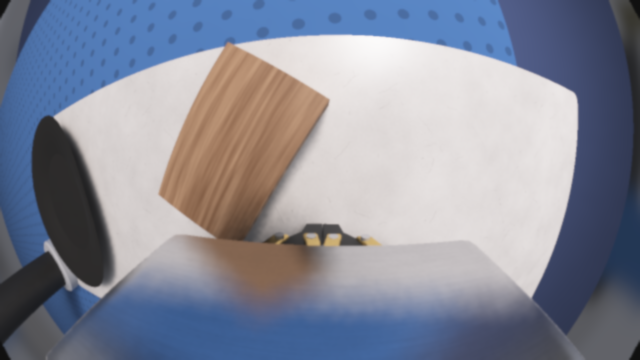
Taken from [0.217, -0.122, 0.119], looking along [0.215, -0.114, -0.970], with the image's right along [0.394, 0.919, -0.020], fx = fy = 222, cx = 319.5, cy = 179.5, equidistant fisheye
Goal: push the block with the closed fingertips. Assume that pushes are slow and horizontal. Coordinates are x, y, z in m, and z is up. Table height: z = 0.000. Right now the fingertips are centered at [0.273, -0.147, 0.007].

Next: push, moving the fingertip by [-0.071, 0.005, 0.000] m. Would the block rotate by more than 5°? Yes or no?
Yes

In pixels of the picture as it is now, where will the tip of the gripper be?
[275, 114]

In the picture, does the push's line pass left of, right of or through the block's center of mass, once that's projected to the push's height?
Right of it
